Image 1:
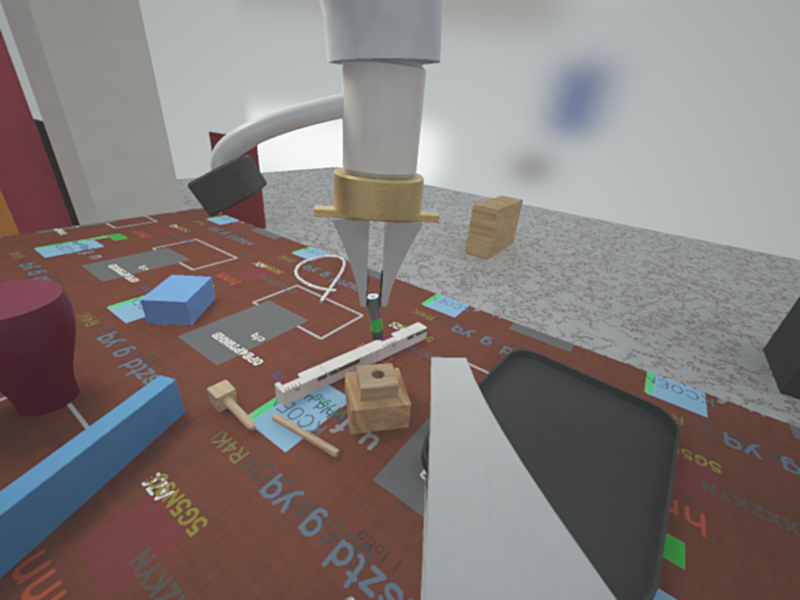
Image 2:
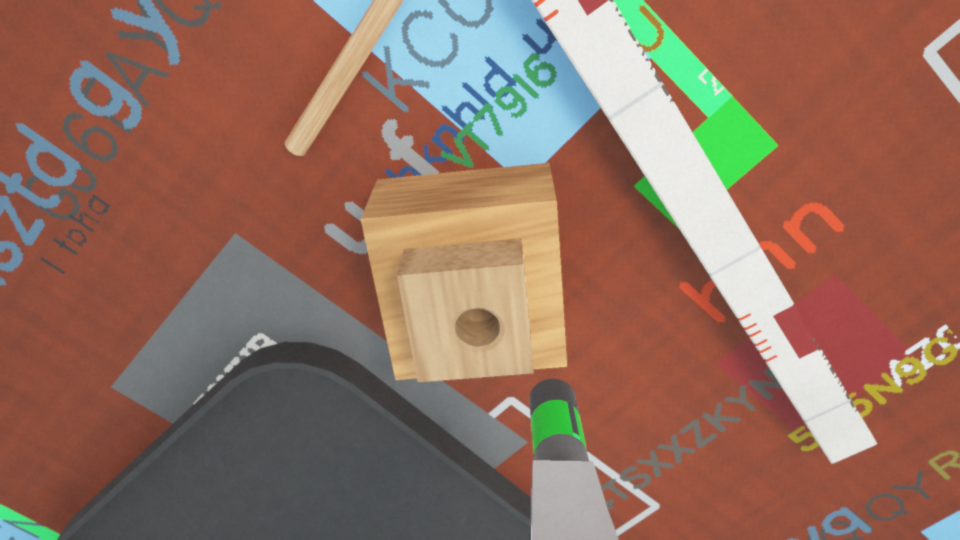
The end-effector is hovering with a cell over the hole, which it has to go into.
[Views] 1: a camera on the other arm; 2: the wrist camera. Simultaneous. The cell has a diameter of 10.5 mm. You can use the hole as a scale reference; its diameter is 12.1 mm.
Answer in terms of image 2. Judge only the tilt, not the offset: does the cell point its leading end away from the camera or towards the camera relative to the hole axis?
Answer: away

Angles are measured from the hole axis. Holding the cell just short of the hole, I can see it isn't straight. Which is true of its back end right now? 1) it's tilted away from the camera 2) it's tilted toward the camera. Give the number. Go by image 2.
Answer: 2

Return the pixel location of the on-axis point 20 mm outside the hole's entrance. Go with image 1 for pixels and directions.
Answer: (379, 356)

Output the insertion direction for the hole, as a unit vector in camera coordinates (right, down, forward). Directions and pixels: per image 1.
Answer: [-0.08, 0.88, 0.48]

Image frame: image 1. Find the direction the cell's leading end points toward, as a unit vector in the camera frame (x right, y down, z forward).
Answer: [0.07, 0.87, 0.49]

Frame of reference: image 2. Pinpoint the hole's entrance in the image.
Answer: (477, 330)

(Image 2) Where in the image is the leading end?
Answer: (552, 398)

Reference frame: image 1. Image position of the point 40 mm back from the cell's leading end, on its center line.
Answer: (373, 300)

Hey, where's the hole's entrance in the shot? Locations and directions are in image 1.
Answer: (378, 373)

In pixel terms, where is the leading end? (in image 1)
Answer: (378, 337)

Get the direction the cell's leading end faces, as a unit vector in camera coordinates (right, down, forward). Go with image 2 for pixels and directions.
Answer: [0.02, -0.34, 0.94]

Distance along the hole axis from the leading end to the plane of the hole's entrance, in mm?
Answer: 28.1 mm

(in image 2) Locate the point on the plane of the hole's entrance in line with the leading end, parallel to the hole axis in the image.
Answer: (544, 328)

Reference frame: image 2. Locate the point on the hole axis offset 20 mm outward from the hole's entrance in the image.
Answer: (475, 377)

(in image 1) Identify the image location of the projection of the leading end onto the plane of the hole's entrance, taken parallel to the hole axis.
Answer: (376, 361)

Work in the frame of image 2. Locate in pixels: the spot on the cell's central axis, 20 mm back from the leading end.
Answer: (559, 450)

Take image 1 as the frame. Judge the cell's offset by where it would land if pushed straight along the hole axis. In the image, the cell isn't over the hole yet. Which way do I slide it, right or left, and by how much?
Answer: Right, 2.4 mm
